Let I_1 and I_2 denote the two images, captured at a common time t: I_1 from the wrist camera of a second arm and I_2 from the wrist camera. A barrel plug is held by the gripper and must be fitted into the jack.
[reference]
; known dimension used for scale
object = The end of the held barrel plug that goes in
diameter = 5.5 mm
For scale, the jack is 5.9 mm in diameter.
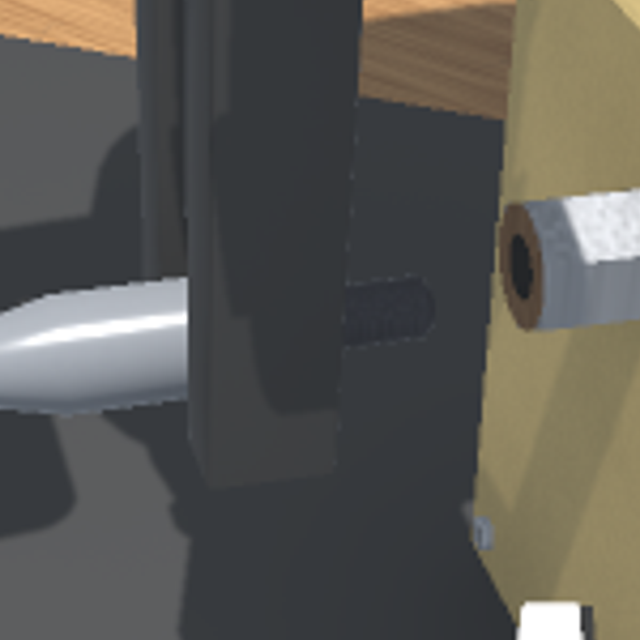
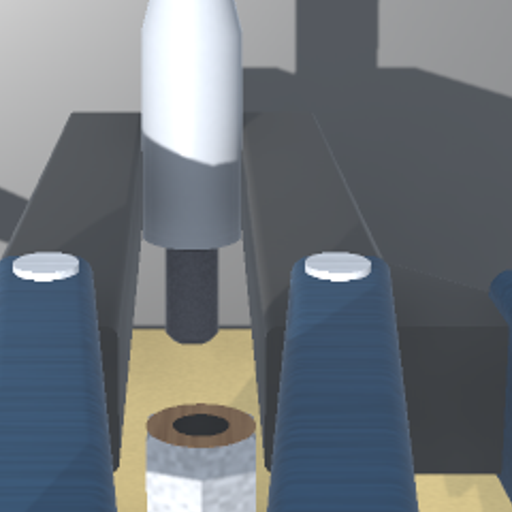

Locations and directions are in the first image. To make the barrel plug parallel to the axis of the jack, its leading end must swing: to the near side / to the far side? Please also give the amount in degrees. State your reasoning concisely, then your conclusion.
If it were straight, the barrel plug would be seen about 73° from end-on
It's seen about 74° from end-on
Its rear end leans 74 - 73 = 1° to the far side, so its leading end points to the near side
So: far side, 1 degree
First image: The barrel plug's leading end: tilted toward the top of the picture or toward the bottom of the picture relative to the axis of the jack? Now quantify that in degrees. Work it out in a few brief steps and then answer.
Leading end at (429, 305)
30 mm back along its center line: (82, 352)
If it were straight, that would be at (82, 347)
The difference has a component of 4.5 px toward the bottom of the picture
At about 12.24 px/mm, that's 4.5 / 12.24 = 0.4 mm
Its rear end leans asin(0.4 / 30) = 1° that way, so its leading end points toward the top of the picture
So: up, 1 degree
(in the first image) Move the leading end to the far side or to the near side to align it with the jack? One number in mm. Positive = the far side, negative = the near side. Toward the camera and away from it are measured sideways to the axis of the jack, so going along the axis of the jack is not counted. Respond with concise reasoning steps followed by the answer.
The first image: leading end at (429, 305), jack at (521, 267)
The second image: leading end at (192, 338), jack at (201, 425)
Let g be the gap along the axis, d the offset away from the first image's camera, and s the offset downward in the first image
s ≈ 2.3 mm
In the first image it looks 8.3 mm out along the axis: 0.94 g + 0.33 d = 8.3
In the second image it looks -0.9 mm across the axis (right is positive): 0.84 d - 0.55 s = -0.9
Solving: g = 8.7 mm, d = 0.4 mm
So: -0.4
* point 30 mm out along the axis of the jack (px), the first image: (183, 307)
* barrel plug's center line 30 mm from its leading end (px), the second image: (191, 51)
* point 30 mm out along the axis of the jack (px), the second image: (201, 142)
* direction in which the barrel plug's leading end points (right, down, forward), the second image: [0.00, 0.97, 0.23]
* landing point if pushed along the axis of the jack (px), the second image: (192, 417)
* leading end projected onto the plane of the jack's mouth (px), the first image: (522, 293)
